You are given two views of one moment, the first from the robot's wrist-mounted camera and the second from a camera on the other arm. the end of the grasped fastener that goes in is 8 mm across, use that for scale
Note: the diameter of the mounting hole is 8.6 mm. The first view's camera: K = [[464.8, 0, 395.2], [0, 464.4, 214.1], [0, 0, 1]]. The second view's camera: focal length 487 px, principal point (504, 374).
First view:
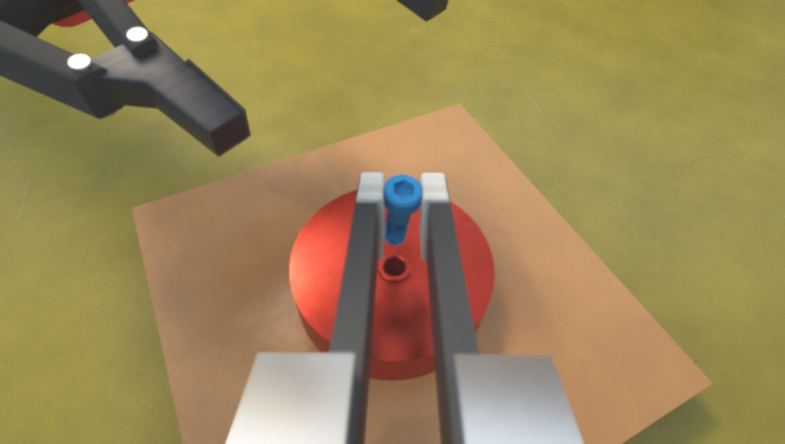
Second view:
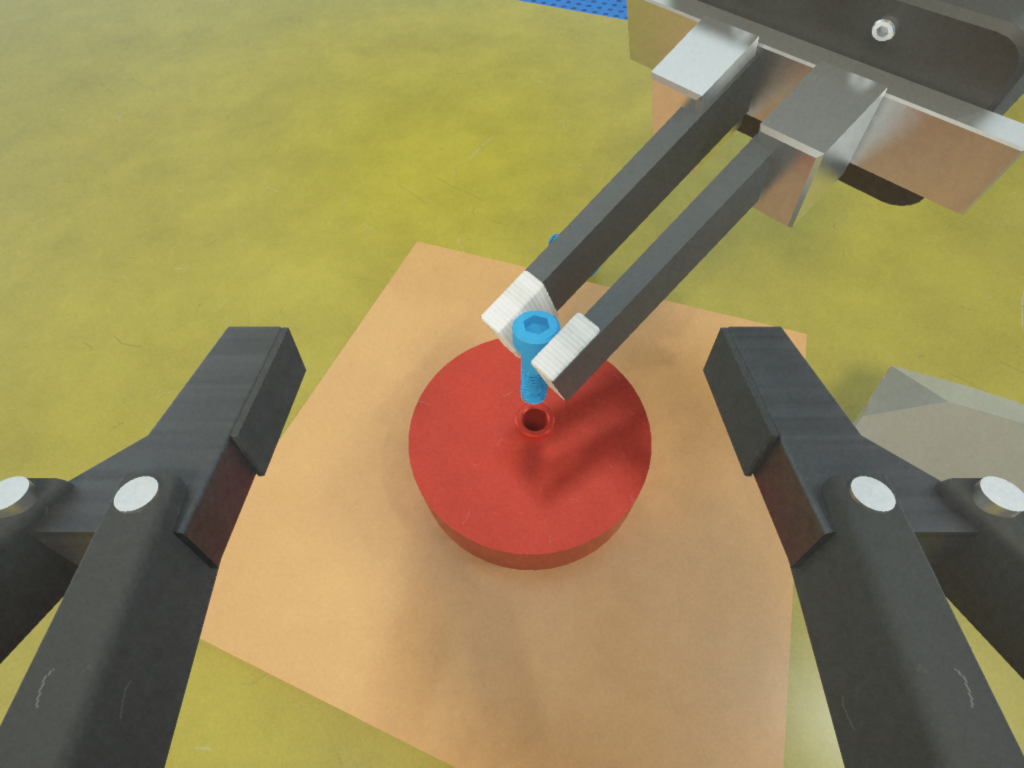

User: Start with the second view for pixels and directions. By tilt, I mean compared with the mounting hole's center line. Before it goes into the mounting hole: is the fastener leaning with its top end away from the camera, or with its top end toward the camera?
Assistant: away
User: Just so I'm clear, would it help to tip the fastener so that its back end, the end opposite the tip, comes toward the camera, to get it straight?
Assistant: Yes
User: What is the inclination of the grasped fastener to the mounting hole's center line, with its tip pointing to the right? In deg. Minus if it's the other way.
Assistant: -1
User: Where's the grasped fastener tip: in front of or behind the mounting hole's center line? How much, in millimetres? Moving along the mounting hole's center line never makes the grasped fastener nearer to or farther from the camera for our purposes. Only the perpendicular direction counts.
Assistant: 1.4 mm in front
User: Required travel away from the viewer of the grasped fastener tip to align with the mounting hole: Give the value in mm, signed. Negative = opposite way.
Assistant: 1.4
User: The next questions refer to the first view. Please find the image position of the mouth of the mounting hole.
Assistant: (394, 265)
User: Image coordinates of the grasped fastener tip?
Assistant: (394, 236)
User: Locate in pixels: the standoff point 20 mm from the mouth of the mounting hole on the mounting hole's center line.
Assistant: (396, 236)
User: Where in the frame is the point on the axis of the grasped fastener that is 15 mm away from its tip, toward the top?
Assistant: (398, 213)
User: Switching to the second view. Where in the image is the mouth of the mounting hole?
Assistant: (534, 418)
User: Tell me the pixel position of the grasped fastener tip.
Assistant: (533, 394)
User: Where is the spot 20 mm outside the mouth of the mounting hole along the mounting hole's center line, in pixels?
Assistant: (535, 386)
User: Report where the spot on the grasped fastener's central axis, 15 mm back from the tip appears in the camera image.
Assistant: (534, 361)
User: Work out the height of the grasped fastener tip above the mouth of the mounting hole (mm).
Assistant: 17.8
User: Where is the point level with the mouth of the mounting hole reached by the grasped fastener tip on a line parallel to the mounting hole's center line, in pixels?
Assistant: (533, 422)
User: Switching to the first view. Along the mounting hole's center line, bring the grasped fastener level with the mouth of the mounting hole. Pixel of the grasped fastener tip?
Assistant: (393, 262)
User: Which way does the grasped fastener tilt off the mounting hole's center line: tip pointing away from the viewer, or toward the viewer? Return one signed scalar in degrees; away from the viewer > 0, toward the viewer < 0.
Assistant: 5
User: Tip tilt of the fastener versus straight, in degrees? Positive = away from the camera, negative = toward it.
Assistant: +5°
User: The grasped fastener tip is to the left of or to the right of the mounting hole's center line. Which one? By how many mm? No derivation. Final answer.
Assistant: 0.7 mm left
